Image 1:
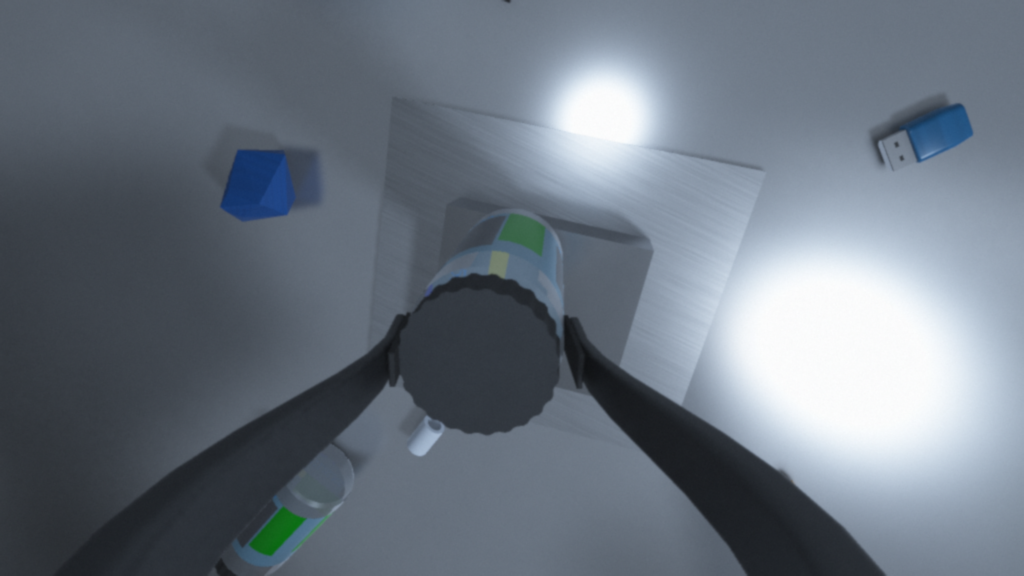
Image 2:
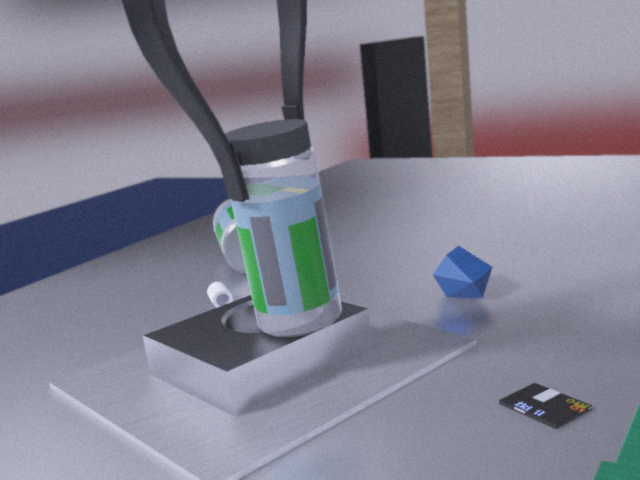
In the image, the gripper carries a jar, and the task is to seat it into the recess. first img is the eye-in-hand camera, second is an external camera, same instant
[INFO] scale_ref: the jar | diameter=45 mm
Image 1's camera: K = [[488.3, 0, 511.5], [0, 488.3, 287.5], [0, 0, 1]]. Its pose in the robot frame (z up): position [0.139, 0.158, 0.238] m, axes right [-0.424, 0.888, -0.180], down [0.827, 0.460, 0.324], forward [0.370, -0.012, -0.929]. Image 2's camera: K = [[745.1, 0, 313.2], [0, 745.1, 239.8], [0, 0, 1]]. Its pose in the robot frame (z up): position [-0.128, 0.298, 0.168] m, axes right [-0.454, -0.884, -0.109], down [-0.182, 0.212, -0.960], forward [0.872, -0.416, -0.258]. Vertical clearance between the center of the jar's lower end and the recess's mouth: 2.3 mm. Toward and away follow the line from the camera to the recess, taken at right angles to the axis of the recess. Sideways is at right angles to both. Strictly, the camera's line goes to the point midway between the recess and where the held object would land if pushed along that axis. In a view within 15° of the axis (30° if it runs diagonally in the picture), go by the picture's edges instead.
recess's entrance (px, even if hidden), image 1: (501, 304)
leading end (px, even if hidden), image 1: (512, 256)
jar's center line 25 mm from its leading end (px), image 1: (507, 273)
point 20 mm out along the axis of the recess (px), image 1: (492, 321)
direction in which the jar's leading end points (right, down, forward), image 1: [0.09, -0.34, 0.94]
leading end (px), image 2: (300, 318)
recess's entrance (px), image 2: (272, 313)
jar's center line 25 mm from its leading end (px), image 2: (291, 275)
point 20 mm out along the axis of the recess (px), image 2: (267, 278)
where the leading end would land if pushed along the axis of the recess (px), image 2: (300, 322)
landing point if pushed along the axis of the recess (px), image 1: (513, 255)
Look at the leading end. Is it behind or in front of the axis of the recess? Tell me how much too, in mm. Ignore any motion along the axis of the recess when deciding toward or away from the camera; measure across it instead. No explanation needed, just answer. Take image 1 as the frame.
24.1 mm in front
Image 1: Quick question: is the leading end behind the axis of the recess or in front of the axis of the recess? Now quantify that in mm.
24.1 mm in front
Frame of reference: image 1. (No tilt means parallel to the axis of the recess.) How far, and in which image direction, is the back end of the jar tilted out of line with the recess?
5° to the right
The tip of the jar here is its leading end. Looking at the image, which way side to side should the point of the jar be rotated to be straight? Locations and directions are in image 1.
Right
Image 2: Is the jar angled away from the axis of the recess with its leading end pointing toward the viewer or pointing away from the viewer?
away
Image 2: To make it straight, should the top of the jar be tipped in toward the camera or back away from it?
It should be tipped 3 degrees back away from the camera.
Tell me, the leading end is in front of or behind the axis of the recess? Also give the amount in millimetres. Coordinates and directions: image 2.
20.6 mm in front
